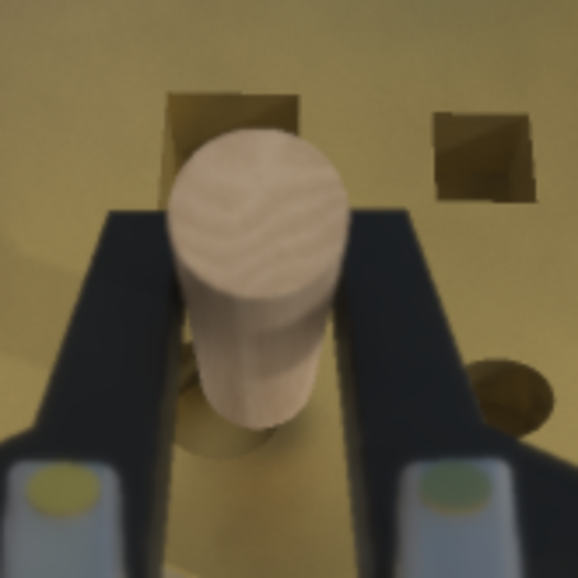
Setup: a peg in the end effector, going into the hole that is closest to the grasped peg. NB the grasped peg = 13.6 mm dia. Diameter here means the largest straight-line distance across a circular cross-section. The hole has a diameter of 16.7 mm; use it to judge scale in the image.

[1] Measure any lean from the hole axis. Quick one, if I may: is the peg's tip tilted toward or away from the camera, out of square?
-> Away

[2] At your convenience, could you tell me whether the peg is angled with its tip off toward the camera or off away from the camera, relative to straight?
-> Away

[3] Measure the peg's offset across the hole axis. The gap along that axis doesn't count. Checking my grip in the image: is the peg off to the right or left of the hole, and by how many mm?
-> Right, 4.8 mm

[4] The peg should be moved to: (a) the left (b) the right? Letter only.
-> a
